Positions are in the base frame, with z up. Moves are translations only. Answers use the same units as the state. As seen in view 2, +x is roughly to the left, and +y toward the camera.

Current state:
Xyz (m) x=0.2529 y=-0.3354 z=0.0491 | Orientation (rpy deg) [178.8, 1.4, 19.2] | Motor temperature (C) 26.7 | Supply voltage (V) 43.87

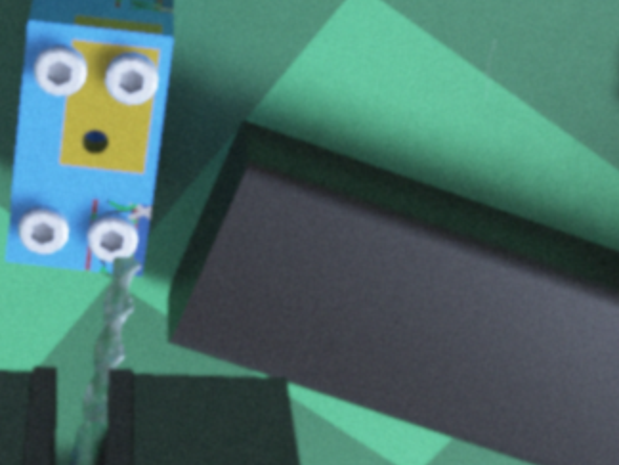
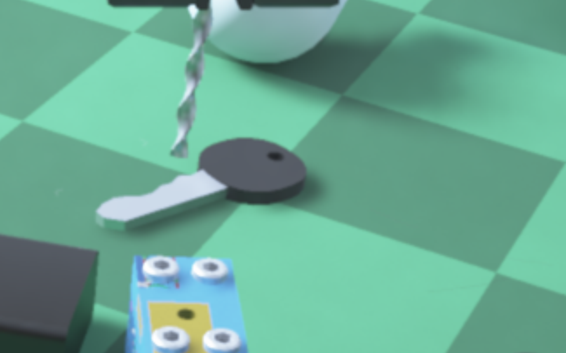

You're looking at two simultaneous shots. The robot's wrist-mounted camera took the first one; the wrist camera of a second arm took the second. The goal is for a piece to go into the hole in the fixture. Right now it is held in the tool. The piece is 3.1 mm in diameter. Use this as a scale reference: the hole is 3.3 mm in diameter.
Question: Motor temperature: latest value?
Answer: 26.7 C
